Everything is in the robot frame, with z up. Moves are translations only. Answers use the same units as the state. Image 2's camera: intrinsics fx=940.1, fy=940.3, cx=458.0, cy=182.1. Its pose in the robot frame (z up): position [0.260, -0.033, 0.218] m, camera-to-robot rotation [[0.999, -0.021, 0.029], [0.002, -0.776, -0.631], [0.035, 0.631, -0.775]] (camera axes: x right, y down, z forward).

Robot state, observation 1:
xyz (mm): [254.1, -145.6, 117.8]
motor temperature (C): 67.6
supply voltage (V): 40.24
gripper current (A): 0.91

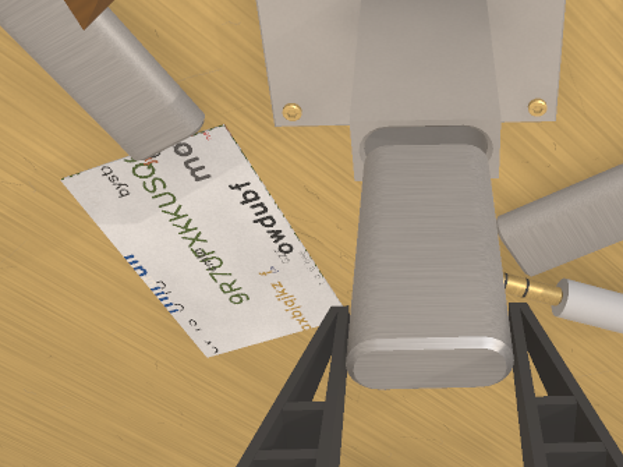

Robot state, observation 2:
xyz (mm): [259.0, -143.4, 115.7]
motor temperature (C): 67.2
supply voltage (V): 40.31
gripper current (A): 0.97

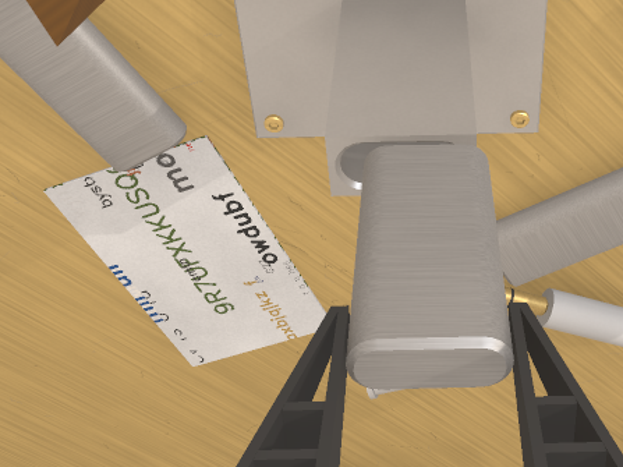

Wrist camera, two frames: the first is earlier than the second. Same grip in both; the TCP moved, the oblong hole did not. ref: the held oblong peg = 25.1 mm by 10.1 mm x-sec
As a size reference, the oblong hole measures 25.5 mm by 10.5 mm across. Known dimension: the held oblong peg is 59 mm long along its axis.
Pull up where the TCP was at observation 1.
[254.1, -145.6, 117.8]

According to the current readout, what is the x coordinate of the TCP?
259.0
